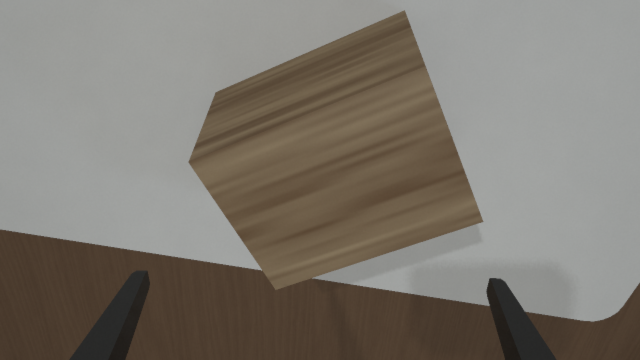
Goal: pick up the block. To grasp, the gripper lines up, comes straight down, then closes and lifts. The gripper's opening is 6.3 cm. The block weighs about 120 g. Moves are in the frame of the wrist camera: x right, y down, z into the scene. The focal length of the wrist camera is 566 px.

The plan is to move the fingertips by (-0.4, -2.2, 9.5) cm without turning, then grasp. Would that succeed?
No

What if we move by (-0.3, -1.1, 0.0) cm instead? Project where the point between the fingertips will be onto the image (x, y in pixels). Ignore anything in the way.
(303, 220)

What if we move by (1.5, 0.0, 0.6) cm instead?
(395, 275)

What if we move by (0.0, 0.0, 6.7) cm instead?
(318, 241)

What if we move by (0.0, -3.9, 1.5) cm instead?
(318, 86)

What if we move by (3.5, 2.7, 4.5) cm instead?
(448, 353)

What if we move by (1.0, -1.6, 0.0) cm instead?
(370, 192)
